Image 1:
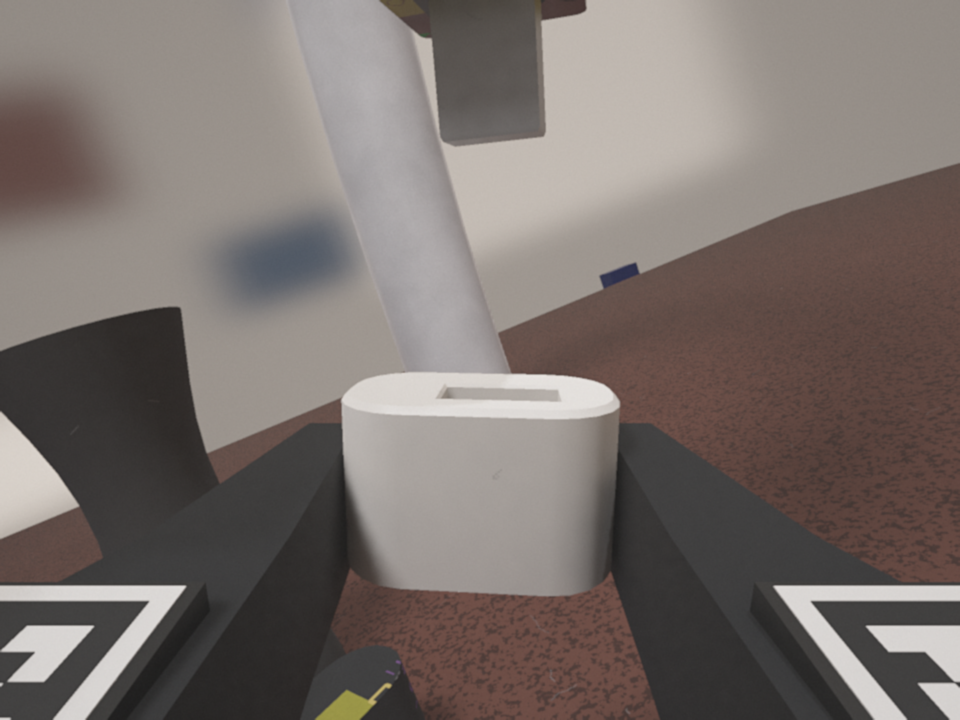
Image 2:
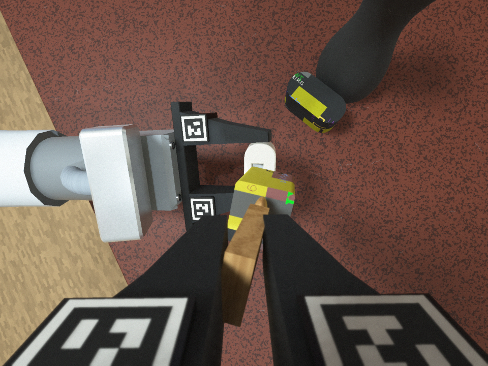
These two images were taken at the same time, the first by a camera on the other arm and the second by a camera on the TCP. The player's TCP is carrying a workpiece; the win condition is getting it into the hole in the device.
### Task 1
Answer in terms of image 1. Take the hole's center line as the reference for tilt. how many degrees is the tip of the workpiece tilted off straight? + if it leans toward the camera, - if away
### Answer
-4°
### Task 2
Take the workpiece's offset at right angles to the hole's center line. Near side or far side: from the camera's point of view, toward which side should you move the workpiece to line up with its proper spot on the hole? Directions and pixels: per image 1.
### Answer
Near side
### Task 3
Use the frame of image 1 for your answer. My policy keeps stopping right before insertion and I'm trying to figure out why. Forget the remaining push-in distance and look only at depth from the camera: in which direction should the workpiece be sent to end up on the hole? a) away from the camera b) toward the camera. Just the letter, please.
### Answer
b
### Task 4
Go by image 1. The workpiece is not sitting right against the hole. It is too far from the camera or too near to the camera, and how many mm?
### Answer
Too far from the camera, by 7.9 mm.
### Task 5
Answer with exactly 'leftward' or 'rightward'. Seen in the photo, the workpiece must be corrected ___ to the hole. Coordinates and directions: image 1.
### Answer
rightward
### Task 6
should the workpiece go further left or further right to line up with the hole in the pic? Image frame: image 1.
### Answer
further right
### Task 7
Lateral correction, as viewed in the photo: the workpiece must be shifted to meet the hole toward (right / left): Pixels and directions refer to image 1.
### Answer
Right
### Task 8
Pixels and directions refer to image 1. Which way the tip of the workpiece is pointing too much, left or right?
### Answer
It points too much to the right.
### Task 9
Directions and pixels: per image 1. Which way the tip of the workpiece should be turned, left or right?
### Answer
It should be turned to the left.
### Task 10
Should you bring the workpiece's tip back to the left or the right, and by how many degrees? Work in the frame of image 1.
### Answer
The left, 5°
